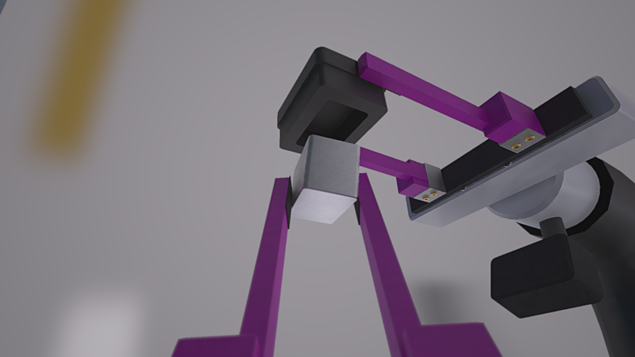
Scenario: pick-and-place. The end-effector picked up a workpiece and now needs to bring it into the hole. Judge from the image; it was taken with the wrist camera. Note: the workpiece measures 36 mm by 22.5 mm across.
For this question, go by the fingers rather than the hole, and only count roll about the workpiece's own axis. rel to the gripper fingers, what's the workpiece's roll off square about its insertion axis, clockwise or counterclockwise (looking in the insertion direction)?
clockwise
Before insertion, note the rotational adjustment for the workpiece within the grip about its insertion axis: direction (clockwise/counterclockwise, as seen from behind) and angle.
Counterclockwise, 17°
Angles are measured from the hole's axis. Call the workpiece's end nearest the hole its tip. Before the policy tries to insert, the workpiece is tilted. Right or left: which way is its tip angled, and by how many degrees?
Right, 9 degrees
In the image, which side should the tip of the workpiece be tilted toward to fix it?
Left
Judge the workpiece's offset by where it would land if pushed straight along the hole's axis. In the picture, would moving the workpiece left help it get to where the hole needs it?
No
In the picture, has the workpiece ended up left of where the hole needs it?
Yes
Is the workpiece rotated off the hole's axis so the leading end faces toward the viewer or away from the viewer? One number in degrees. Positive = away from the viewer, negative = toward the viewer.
-4
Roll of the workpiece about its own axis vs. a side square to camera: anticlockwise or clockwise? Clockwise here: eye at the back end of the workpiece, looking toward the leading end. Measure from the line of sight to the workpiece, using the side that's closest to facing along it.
clockwise
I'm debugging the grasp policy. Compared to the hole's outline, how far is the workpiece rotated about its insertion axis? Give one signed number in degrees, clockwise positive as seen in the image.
-13°
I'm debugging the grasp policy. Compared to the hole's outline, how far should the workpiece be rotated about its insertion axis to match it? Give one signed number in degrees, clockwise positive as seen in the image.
13°
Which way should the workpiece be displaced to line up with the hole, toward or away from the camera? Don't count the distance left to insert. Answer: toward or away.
away
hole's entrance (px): x=330, y=129
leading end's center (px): x=324, y=159
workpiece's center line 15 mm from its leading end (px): x=321, y=188
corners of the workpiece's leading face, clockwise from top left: x=310, y=133, x=361, y=145, x=335, y=179, x=293, y=171
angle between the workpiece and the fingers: 37 degrees
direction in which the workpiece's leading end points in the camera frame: [0.10, -0.89, 0.44]
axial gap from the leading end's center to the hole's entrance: 20.1 mm
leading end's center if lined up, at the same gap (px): x=332, y=162
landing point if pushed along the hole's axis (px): x=322, y=125
